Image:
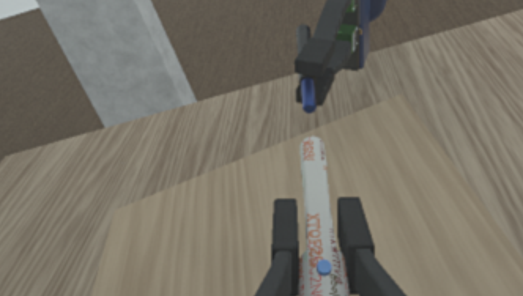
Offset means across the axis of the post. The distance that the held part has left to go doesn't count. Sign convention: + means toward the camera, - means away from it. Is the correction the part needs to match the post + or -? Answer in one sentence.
The correction is +.

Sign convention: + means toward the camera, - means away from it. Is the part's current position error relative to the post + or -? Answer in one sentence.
The error is -.

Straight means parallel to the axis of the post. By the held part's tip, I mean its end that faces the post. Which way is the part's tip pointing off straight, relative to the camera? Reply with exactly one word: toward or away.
away
